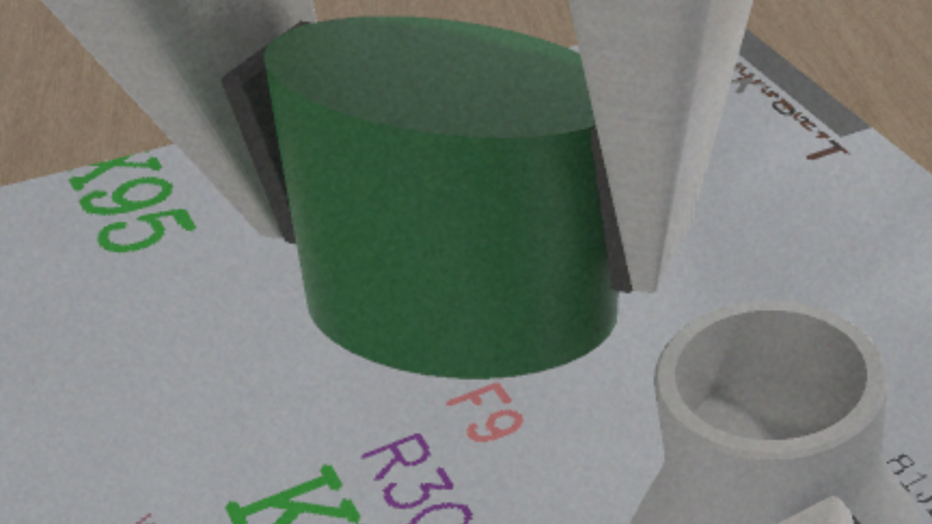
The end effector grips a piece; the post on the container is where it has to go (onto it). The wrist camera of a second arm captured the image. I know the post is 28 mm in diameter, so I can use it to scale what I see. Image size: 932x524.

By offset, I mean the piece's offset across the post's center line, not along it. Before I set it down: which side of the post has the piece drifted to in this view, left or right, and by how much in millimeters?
Left, 32.4 millimeters
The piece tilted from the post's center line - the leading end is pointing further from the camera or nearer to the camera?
Nearer
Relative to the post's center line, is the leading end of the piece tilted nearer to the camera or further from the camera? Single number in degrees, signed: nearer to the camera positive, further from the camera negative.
9
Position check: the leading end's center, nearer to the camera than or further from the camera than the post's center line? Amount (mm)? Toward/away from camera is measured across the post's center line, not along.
9.8 mm further
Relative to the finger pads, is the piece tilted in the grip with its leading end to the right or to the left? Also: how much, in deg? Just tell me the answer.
6 degrees left
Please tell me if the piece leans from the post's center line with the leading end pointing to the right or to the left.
Left
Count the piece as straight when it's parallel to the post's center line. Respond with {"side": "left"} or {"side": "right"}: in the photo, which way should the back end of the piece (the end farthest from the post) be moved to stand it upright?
{"side": "left"}
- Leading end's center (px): (470, 302)
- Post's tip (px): (772, 371)
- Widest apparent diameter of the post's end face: 225 px
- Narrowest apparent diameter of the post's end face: 152 px
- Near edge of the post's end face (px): (795, 450)
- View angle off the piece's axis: 61 degrees
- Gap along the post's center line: 7.3 mm
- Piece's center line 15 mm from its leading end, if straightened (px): (432, 184)
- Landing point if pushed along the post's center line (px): (485, 351)
